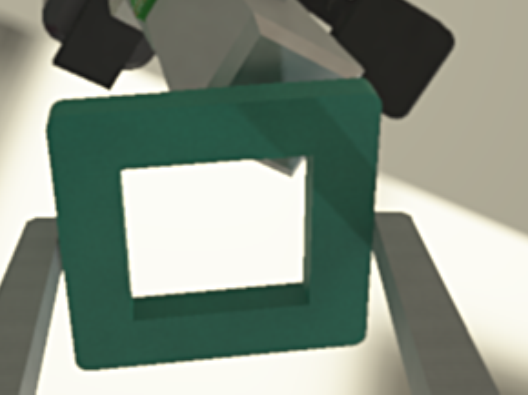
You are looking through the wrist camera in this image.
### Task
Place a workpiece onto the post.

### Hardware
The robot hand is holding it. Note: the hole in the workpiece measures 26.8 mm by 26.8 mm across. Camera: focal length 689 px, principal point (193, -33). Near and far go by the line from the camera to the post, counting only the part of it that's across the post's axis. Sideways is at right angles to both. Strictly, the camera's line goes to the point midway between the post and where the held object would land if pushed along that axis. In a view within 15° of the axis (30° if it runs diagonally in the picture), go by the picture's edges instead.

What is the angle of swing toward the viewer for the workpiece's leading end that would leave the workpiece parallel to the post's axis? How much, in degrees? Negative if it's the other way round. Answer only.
0

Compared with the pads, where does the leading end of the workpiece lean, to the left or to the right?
Left

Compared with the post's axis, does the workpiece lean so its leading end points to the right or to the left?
Right

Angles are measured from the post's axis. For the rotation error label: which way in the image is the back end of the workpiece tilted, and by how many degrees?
Left, 6°

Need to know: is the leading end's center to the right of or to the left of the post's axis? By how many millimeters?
15.6 mm left

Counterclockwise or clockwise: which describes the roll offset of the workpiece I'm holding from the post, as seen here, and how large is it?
Counterclockwise, 34°.

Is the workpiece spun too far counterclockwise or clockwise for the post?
Counterclockwise

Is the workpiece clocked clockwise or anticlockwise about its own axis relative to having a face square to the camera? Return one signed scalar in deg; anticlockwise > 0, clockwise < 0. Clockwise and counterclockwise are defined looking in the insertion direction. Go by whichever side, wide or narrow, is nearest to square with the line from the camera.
-6

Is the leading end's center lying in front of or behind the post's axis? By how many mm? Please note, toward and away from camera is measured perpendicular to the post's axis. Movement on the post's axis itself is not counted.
11.3 mm behind
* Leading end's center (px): (216, 219)
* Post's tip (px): (277, 105)
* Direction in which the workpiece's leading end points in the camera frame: [-0.08, -0.34, 0.94]
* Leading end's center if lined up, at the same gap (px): (284, 116)
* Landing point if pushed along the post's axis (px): (211, 205)
